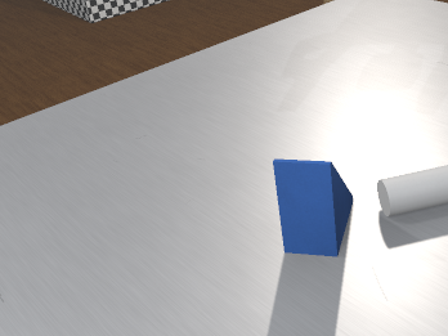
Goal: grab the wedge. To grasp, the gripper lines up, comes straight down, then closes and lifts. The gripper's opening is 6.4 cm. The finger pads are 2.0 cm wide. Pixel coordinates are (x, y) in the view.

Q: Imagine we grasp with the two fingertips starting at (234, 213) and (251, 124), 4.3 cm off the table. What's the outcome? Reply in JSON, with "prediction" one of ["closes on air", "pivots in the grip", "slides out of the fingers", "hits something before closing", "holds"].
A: {"prediction": "closes on air"}
